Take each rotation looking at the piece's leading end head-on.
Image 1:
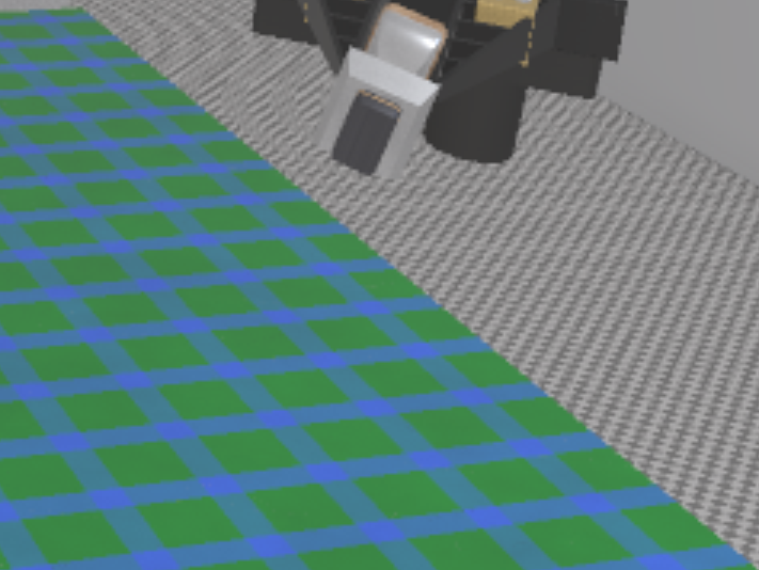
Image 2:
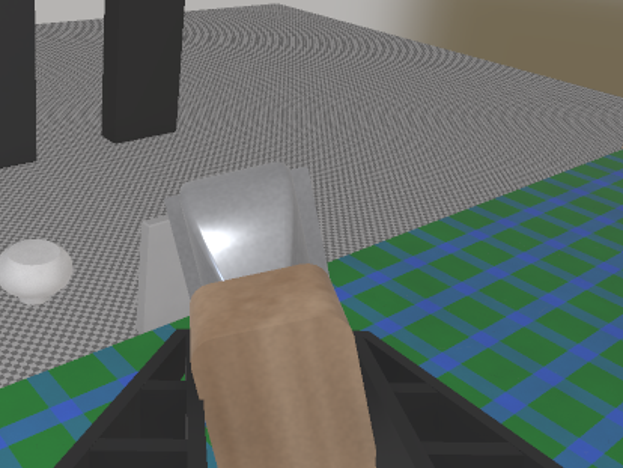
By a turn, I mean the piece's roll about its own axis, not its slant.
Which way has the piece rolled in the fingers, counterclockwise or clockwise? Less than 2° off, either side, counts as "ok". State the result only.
Clockwise

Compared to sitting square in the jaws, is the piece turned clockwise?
Yes

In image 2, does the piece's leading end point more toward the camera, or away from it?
Away
